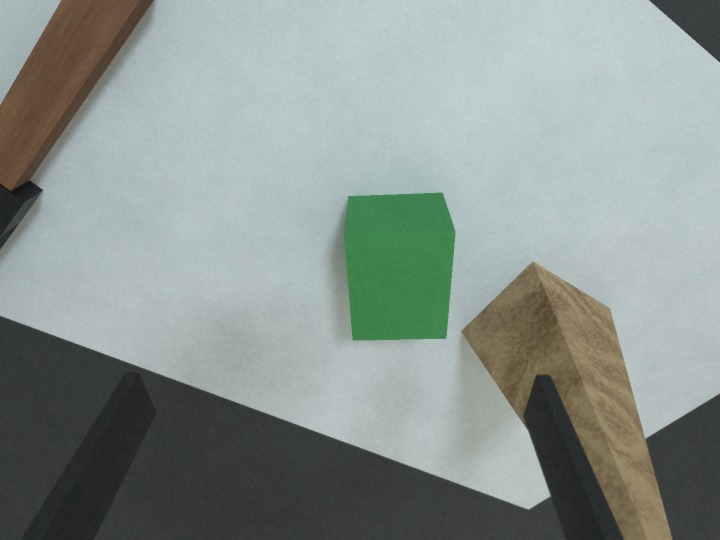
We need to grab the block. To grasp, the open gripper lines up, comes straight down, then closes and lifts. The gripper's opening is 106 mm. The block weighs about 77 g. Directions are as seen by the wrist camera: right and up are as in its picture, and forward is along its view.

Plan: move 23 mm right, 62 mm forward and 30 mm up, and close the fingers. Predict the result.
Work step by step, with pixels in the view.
Open fingertips: (273, 280) and (524, 281)
Their height above the table: 33 mm
Way in: clear.
The fingers overlap it by 3 mm from their tips.
Width at the pads: 42 mm
Once gripped, the pads press on it head-on.
Weight: about 77 g
Center of mass: (397, 267), 3 mm horizontally from the middle of where it's gripped
The pads can hold that.
Answer: It's held firmly, and lifts cleanly.

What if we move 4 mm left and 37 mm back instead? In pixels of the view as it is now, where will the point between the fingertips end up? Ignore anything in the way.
(304, 447)

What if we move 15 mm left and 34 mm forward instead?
(301, 365)

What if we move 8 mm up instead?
(336, 362)

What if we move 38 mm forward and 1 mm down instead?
(342, 366)

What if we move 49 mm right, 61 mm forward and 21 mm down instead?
(461, 401)

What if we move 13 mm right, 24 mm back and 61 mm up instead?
(388, 152)
